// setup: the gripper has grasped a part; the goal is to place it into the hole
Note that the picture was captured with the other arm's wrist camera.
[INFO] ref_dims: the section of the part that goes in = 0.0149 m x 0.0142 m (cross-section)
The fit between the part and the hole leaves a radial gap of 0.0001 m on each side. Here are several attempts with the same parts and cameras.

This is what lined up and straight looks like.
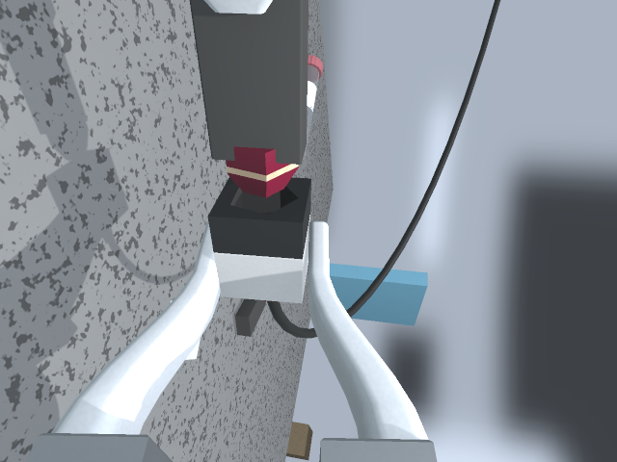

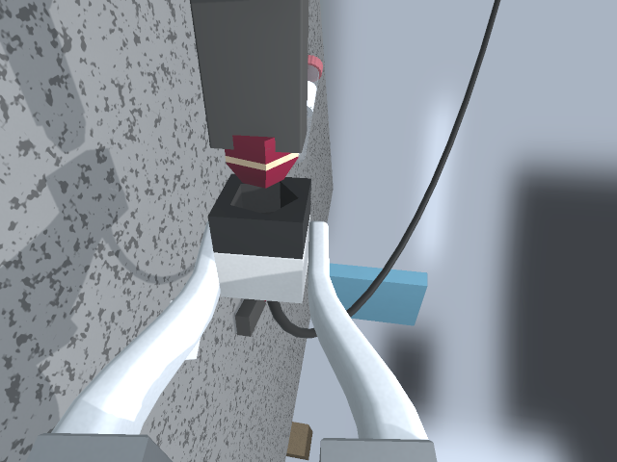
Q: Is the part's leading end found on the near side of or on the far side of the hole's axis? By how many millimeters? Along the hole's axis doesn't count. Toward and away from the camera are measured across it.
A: Near side, 0.1 mm
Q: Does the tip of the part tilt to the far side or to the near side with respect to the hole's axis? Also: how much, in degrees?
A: 0°
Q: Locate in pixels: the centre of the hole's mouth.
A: (263, 195)
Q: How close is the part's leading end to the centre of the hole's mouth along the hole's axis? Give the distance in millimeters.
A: 4.6 mm

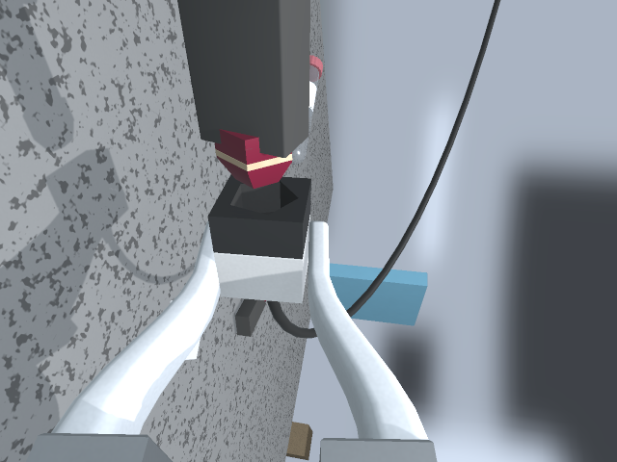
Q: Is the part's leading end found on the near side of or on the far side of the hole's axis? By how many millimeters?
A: Near side, 4.1 mm
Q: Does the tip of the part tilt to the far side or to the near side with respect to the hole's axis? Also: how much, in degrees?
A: Far side, 2°
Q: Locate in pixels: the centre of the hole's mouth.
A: (263, 195)
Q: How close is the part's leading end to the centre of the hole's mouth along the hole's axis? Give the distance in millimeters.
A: 7.0 mm

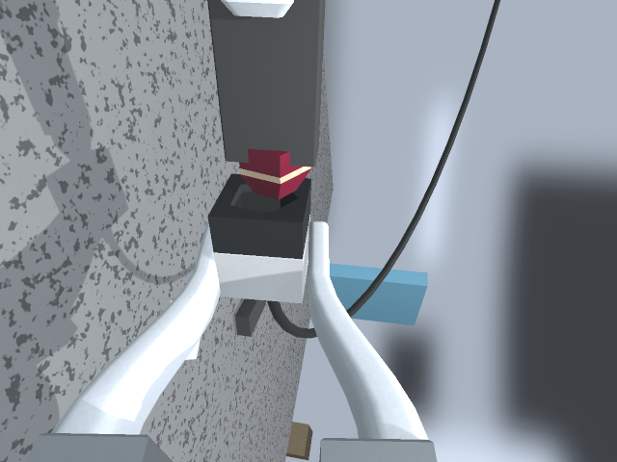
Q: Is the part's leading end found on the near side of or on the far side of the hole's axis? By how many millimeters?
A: Near side, 0.5 mm
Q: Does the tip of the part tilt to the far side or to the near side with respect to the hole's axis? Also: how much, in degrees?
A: Far side, 1°
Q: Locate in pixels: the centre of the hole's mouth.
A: (263, 195)
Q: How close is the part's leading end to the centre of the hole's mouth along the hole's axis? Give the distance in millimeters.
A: 1.9 mm

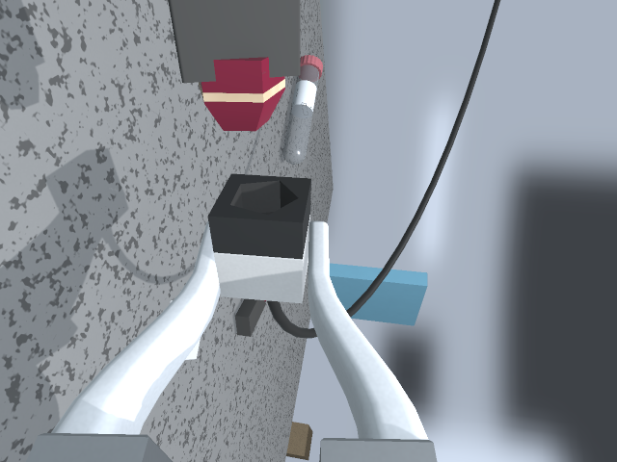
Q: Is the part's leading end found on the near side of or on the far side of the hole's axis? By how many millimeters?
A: Near side, 8.8 mm
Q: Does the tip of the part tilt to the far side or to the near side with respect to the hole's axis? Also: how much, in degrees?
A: 0°
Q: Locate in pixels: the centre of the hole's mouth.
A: (263, 195)
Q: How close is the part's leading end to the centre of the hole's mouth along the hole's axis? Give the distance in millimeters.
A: 20.4 mm

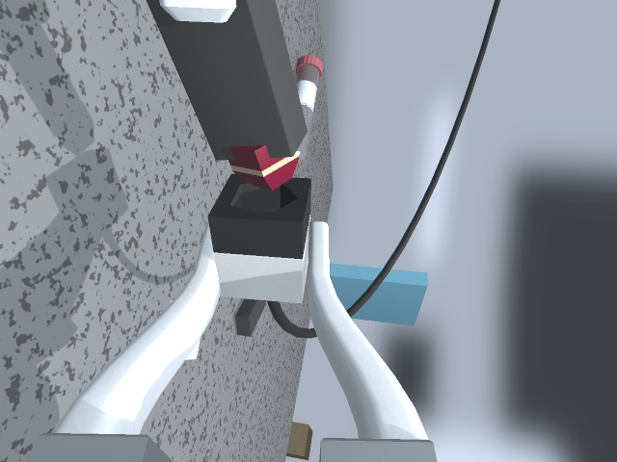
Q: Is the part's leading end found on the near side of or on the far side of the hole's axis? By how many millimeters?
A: Far side, 3.2 mm
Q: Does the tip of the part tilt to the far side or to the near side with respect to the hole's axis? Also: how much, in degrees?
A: Far side, 3°
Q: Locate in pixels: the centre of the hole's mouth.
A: (263, 195)
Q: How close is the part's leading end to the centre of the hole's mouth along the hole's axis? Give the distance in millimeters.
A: 2.5 mm

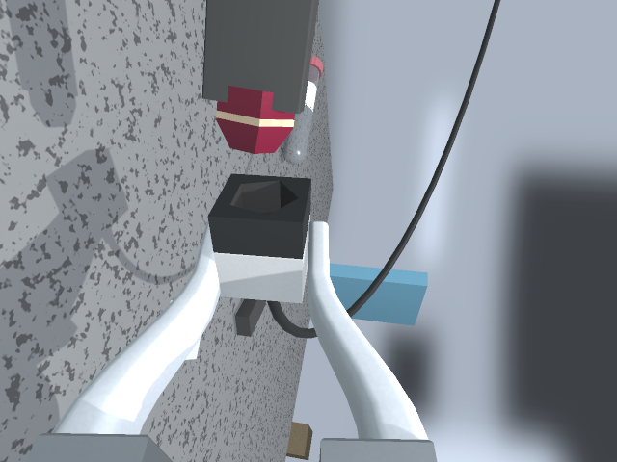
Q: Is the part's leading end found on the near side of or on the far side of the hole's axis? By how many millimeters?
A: Near side, 1.7 mm
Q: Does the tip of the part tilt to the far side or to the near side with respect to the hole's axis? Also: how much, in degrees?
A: Near side, 13°
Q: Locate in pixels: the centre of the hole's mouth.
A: (263, 195)
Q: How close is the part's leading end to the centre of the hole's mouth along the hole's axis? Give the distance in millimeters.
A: 12.2 mm

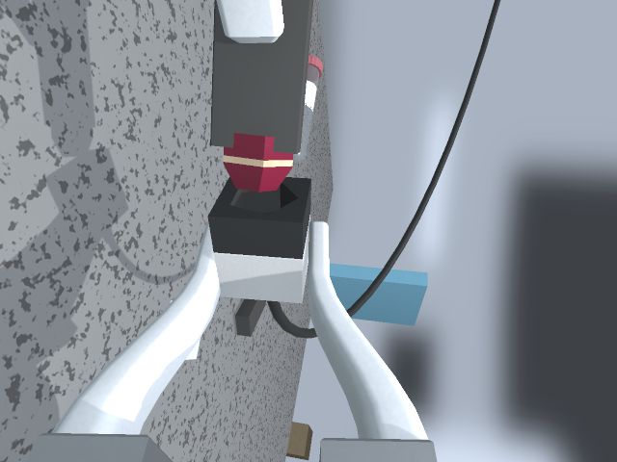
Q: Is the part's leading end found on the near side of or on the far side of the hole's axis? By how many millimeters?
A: Far side, 0.4 mm
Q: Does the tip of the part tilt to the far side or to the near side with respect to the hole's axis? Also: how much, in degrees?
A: Near side, 20°
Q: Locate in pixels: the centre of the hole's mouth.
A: (263, 195)
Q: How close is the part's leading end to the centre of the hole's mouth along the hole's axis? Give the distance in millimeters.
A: 1.8 mm
